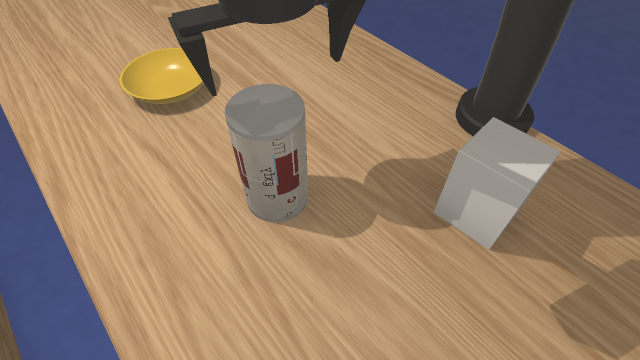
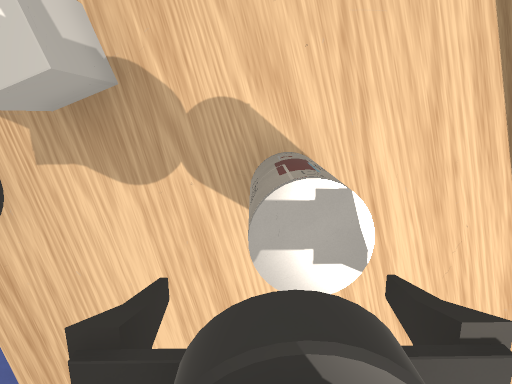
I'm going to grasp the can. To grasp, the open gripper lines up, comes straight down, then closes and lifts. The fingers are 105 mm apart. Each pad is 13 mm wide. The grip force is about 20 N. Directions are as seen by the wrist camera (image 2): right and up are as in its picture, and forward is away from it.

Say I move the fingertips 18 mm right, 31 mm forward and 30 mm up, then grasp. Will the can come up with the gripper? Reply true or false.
true
